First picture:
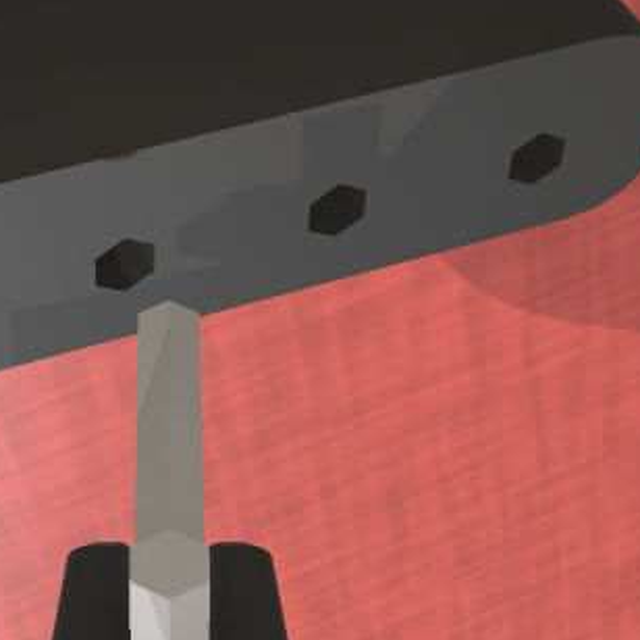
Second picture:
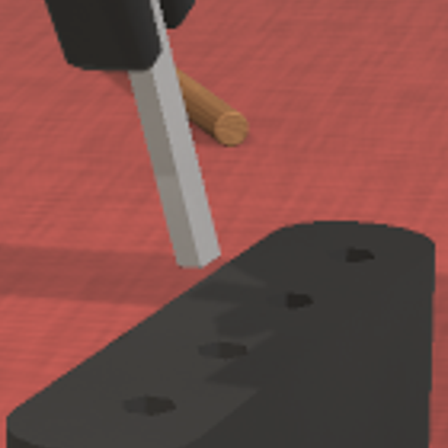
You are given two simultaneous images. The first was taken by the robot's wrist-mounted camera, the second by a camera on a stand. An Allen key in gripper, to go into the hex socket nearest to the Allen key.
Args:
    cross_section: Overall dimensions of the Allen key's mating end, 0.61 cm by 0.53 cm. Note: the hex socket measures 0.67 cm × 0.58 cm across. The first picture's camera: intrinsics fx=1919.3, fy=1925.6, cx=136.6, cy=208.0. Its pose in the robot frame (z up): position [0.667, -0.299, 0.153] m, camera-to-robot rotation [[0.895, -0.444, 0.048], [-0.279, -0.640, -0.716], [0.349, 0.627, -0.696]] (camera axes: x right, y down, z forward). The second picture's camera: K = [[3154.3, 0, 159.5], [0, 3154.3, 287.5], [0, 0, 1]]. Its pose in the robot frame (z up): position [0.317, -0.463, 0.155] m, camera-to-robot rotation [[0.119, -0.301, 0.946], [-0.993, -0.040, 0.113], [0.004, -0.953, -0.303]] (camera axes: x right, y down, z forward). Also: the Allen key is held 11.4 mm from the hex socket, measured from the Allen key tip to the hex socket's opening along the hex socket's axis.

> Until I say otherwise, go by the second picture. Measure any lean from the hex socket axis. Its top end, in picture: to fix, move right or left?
right
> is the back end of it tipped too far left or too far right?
left
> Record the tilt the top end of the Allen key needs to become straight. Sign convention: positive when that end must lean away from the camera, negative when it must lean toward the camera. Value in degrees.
18°
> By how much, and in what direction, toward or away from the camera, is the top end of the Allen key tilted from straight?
18° toward the camera
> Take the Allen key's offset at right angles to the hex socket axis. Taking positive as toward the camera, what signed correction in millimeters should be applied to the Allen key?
+1.1 mm
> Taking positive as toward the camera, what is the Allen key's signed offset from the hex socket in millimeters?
-1.1 mm
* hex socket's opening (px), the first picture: (125, 265)
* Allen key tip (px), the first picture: (168, 324)
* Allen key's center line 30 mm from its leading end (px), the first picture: (169, 593)
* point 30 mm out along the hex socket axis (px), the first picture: (253, 506)
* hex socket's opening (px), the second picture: (222, 350)
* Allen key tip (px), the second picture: (198, 256)
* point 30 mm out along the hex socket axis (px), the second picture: (225, 106)
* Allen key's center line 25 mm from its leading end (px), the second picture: (154, 80)
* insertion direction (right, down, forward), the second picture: [0.00, 0.95, 0.30]
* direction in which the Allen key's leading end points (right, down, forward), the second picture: [0.21, 0.80, 0.57]
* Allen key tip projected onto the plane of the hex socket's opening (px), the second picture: (197, 347)
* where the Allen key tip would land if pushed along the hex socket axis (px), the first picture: (123, 239)
